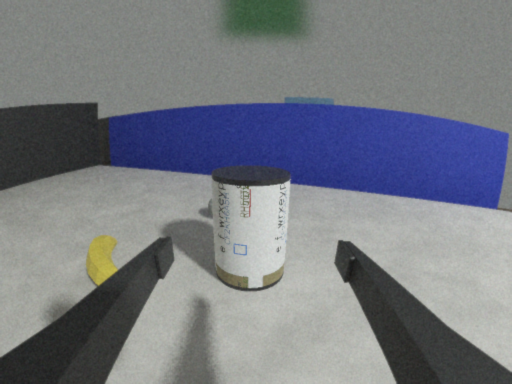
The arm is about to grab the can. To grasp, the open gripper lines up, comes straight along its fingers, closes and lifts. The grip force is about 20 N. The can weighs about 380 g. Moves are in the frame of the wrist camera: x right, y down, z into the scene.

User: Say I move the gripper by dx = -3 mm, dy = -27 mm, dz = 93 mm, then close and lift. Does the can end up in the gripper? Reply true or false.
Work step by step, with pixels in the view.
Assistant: Open fingertips: (207, 190) and (296, 192)
Their height above the table: 100 mm
Way in: clear.
The fingers overlap it by 3 mm from their tips.
They meet a corner or a slope.
That's too steep for friction to hold.
Answer: false

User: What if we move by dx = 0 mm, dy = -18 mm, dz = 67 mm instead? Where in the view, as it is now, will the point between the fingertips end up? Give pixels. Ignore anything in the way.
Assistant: (255, 204)

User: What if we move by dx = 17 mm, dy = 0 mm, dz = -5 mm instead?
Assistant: (294, 254)

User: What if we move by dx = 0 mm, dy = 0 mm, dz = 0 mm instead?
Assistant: (254, 252)

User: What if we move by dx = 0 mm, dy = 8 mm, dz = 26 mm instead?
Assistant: (255, 253)
